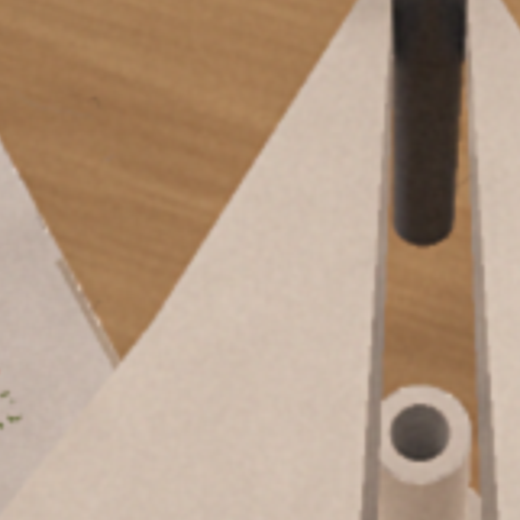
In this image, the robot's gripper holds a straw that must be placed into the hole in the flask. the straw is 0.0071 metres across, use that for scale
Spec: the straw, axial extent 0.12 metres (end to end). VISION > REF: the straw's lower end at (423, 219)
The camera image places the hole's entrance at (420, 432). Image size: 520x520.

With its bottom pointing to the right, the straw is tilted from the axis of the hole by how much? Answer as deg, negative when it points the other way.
-1.2
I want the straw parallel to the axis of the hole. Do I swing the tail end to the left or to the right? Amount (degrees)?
left, 1.2 degrees
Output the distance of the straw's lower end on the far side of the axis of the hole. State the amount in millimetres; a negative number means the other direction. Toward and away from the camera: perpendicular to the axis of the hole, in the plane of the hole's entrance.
+11.2
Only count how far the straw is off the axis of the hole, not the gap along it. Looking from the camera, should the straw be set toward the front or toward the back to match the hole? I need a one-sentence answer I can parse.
It should be set toward the front.
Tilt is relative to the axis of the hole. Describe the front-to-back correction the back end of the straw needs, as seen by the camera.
Leaning toward the camera
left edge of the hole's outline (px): (389, 432)
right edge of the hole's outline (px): (450, 432)
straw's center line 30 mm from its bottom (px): (428, 53)
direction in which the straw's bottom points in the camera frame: [-0.02, 0.63, 0.78]
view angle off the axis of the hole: 22.5 degrees
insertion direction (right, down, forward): [0.00, 0.60, 0.80]
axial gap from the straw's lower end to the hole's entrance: 33.5 mm
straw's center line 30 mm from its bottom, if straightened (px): (422, 64)
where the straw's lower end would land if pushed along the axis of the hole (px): (424, 349)
